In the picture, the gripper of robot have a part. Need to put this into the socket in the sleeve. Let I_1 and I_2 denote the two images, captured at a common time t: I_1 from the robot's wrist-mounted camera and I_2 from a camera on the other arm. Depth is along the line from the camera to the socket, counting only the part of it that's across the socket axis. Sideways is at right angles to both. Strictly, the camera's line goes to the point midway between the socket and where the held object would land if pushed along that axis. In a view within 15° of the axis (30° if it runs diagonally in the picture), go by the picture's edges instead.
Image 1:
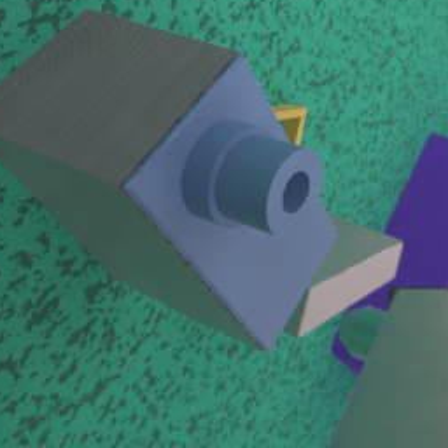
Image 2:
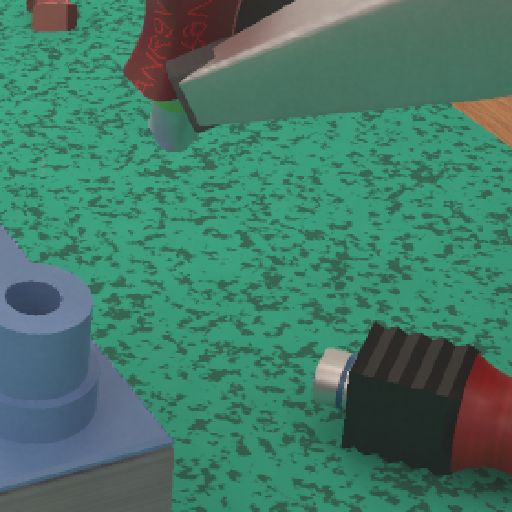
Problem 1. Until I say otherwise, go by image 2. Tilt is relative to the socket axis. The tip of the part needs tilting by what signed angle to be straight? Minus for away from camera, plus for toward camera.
+5°

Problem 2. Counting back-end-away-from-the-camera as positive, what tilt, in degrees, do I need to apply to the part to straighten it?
5 degrees

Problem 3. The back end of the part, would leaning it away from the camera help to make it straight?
Yes

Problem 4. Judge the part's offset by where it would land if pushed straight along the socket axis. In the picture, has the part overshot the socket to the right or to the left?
It has overshot to the right.

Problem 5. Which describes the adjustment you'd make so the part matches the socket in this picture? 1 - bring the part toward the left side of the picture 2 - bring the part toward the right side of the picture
1

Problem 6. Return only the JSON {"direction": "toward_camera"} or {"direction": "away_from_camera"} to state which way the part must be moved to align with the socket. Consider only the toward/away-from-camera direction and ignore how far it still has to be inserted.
{"direction": "toward_camera"}

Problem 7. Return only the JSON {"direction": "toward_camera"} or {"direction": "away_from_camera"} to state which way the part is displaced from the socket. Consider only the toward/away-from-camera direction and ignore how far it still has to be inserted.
{"direction": "away_from_camera"}
